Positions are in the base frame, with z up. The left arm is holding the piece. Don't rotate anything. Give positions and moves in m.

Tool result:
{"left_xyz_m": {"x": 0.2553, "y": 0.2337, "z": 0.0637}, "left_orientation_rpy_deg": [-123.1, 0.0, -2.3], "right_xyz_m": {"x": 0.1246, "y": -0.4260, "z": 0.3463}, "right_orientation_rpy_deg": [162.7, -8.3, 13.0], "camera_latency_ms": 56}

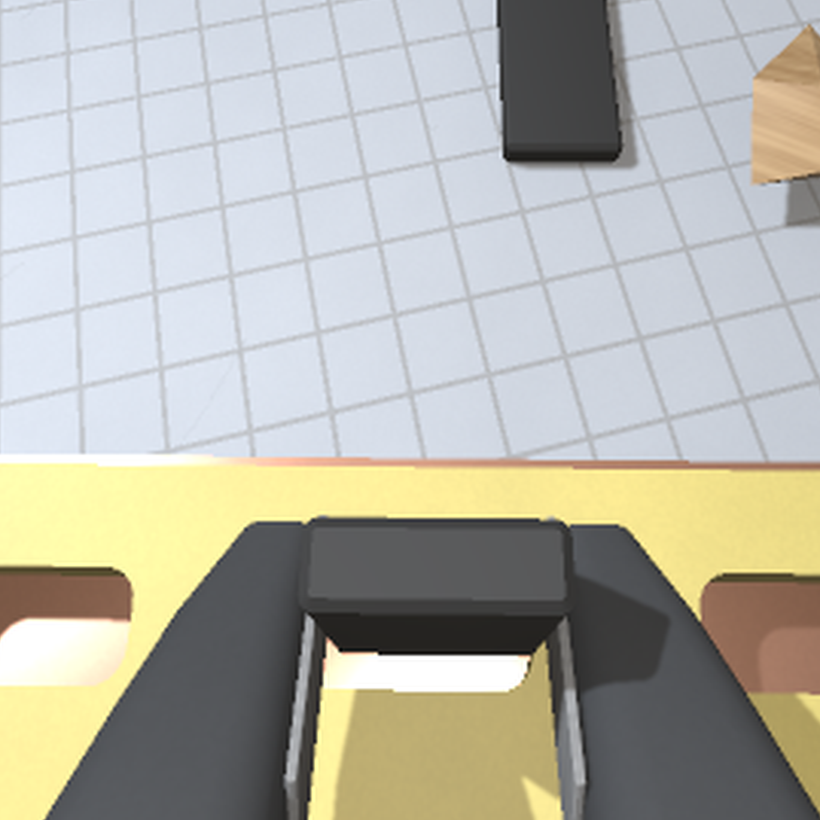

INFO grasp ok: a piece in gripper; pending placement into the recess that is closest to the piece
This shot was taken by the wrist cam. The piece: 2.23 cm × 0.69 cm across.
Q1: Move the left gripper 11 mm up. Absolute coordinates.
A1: {"x": 0.2553, "y": 0.2337, "z": 0.0747}
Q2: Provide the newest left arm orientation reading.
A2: [-123.1, 0.0, -2.3]
